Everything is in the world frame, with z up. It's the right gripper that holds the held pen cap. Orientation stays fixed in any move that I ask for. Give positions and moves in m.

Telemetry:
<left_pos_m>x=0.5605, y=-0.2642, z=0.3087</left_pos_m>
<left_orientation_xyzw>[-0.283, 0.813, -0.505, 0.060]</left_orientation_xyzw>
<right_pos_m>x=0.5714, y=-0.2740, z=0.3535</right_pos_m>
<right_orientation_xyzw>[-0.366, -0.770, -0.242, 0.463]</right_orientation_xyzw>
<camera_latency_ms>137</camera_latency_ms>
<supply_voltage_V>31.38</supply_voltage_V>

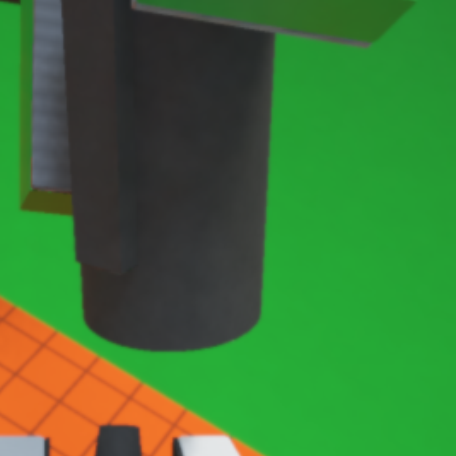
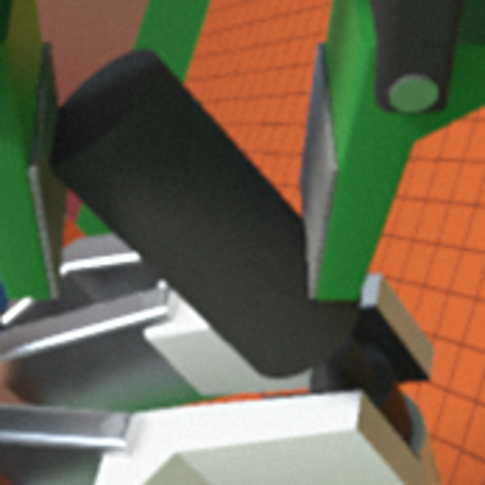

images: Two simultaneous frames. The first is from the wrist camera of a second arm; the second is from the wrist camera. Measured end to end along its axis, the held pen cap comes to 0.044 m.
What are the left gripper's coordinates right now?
x=0.5605, y=-0.2642, z=0.3087
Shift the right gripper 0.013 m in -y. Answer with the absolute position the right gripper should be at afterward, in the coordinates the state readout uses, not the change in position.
x=0.5714, y=-0.2870, z=0.3535
